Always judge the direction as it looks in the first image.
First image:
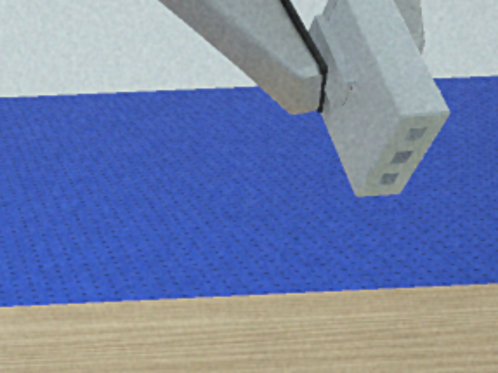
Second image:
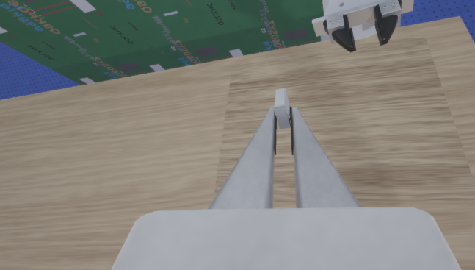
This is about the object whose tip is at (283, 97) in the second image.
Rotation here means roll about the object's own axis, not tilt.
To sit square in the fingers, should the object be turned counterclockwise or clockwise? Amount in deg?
Counterclockwise, 14 degrees
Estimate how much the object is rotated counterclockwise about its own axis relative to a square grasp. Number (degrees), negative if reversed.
-14
